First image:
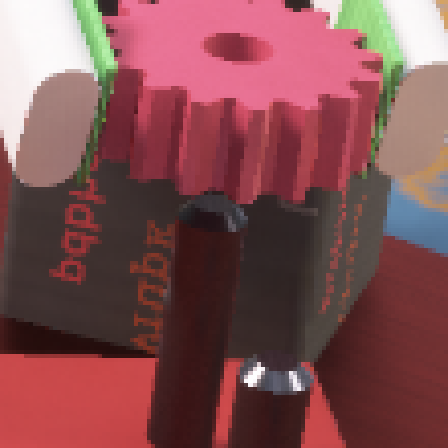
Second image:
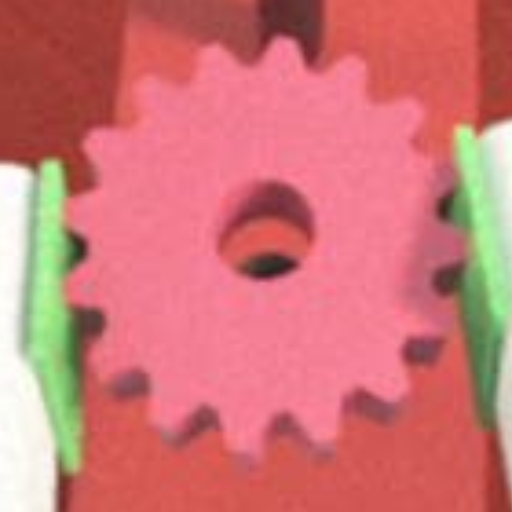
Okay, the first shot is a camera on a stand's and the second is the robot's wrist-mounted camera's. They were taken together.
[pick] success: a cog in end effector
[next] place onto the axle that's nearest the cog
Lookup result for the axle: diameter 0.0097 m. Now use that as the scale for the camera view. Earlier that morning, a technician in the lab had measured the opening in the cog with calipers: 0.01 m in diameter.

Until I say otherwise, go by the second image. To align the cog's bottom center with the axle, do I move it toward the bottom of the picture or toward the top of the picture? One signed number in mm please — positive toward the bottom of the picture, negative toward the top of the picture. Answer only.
0.0
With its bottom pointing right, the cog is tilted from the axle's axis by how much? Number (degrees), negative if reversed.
0
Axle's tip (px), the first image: [214, 203]
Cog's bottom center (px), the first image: [224, 139]
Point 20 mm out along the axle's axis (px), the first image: [233, 71]
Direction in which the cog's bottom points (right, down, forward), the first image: [-0.07, 0.86, 0.51]
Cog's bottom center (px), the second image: [267, 267]
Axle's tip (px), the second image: [269, 290]
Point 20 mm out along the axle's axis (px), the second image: [266, 239]
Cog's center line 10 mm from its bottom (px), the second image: [265, 239]
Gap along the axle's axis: 9.8 mm
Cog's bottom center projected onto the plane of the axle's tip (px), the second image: [268, 290]
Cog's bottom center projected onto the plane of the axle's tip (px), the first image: [214, 203]
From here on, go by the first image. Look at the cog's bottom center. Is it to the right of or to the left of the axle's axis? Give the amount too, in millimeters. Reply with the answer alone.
0.1 mm right
